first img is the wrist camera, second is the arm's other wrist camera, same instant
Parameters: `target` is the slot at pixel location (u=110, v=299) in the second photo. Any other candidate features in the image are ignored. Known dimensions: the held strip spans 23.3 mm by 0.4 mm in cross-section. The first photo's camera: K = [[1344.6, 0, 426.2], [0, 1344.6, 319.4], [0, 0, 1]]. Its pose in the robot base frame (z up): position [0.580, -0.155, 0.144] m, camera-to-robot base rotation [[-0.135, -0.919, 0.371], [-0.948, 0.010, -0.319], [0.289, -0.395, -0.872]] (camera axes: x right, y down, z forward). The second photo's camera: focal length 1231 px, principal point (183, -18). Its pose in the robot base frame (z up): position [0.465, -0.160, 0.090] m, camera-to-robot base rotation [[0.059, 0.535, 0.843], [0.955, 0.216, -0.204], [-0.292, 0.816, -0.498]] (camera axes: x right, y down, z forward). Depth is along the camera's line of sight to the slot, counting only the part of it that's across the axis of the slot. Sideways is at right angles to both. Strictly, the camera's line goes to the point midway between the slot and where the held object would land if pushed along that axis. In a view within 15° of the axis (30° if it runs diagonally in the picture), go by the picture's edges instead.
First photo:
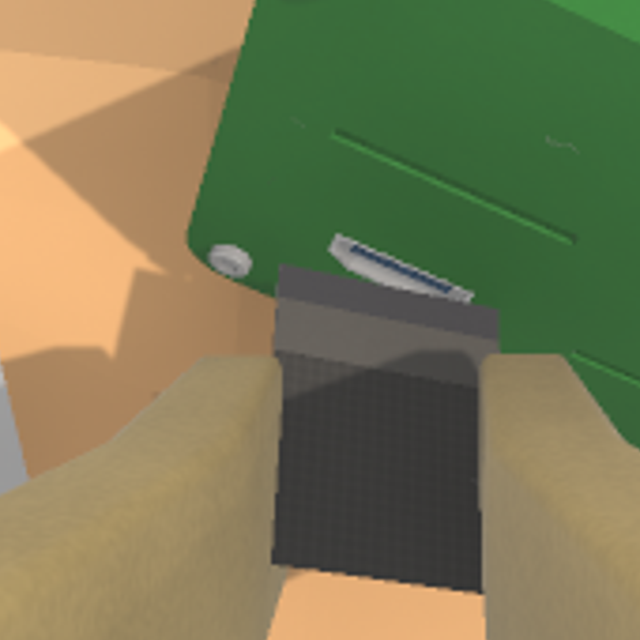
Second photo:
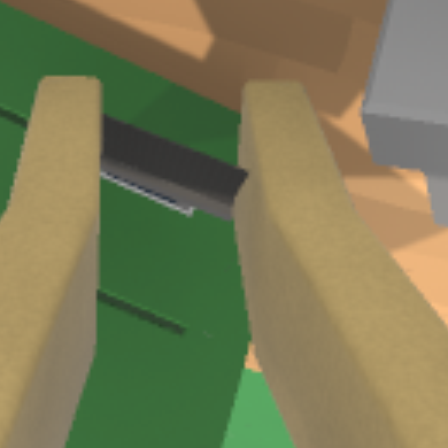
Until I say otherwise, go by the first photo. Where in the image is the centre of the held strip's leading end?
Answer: (391, 287)
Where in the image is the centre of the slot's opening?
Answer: (455, 187)
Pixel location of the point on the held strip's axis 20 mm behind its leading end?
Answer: (387, 464)
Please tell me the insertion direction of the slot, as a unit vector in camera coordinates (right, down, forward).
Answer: [0.30, -0.83, 0.47]
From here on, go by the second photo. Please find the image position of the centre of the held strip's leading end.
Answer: (156, 191)
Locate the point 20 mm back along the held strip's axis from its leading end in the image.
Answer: (165, 161)
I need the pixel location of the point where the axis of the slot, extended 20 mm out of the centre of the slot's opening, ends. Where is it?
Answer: (159, 273)
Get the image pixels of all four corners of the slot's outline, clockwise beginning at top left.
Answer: (35, 262), (186, 327), (183, 335), (32, 270)
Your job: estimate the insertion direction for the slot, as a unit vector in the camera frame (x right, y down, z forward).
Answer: [-0.37, 0.39, 0.85]
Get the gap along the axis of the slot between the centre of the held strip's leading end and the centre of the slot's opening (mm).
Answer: 3
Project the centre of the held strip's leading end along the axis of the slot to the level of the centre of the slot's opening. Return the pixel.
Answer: (149, 196)
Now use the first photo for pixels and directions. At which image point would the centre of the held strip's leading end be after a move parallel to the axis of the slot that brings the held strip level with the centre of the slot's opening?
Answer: (400, 263)
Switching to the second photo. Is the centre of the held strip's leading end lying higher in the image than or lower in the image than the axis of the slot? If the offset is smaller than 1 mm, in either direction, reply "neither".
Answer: Higher
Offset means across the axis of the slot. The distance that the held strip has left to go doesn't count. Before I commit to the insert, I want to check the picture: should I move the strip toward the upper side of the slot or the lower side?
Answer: Move it toward the lower side in the picture.
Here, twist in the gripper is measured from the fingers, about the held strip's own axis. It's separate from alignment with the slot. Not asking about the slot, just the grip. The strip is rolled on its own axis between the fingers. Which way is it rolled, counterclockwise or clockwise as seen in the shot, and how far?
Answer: Clockwise, 21°
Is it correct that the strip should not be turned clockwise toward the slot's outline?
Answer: Yes
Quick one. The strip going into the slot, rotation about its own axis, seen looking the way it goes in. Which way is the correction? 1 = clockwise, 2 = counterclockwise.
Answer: 2
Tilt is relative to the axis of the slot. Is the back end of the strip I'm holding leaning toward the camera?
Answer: Yes.
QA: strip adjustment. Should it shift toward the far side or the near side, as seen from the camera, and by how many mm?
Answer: Near side, 13 mm
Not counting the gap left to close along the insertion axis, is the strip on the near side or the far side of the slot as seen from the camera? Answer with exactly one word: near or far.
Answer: far
